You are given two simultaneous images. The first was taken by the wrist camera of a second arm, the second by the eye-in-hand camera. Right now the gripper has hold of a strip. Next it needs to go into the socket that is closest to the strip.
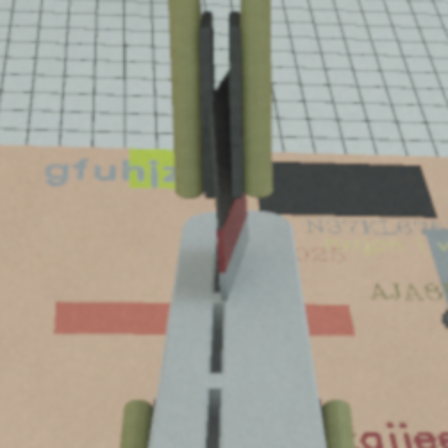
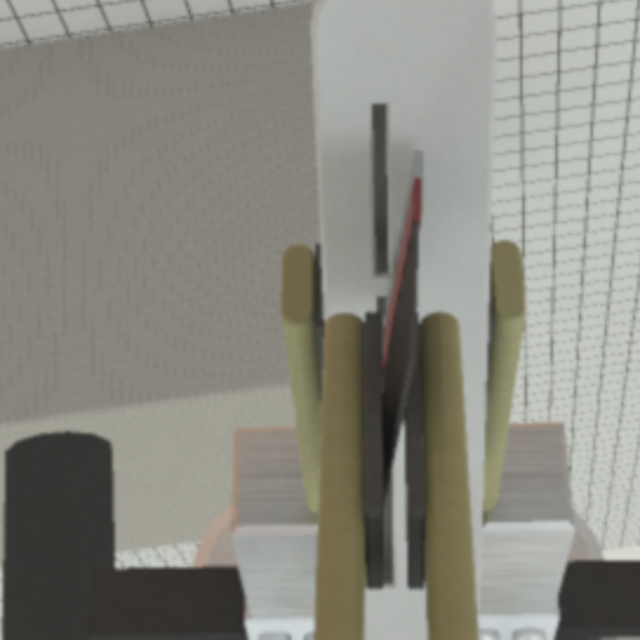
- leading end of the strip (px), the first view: (236, 268)
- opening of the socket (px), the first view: (220, 264)
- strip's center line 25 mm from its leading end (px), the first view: (224, 94)
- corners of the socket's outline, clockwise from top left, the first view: (216, 240), (225, 240), (224, 291), (213, 291)
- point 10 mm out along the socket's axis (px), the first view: (219, 197)
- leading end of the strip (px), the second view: (404, 229)
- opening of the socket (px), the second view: (380, 193)
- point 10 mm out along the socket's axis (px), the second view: (382, 259)
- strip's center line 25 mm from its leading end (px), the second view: (395, 424)
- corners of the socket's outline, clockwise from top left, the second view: (371, 105), (386, 105), (389, 275), (375, 275)
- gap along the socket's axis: 0.9 mm
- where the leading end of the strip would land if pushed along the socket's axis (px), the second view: (403, 223)
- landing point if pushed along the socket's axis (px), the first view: (236, 274)
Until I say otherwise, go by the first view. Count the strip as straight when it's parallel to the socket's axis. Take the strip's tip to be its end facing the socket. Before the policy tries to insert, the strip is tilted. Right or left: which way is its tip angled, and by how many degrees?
Right, 4 degrees
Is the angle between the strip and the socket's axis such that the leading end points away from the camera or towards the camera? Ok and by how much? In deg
away, 3°
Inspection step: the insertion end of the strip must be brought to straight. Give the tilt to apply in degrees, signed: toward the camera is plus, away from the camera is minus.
3°
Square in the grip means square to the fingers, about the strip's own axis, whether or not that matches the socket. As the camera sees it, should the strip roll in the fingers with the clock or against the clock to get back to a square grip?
against the clock
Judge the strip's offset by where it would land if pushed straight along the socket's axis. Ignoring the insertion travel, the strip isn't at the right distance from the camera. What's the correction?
Move it farther from the camera.
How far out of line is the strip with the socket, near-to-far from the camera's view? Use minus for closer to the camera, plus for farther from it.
-4.0 mm
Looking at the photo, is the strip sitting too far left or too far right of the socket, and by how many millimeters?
Too far right, 2.3 mm
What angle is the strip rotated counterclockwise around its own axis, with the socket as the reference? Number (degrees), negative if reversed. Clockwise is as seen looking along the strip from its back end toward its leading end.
-8
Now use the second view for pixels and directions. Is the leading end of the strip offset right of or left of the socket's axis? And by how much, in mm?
right, 2.2 mm
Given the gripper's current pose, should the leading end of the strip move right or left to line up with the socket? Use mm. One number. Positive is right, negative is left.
-2.2
